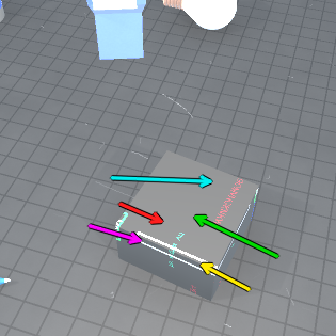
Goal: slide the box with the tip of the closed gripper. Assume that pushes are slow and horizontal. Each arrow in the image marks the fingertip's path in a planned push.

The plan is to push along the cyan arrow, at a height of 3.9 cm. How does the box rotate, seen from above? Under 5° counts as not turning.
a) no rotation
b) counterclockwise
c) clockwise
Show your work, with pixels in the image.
The push goes from [112, 177] to [210, 181].
In the image, it goes mostly right.
The center of mass is at [188, 222]. Projected to the push's height, it's at [188, 210].
The push's line passes above the center of mass.
Pushing right, above the center of mass, turns it clockwise.
Answer: c
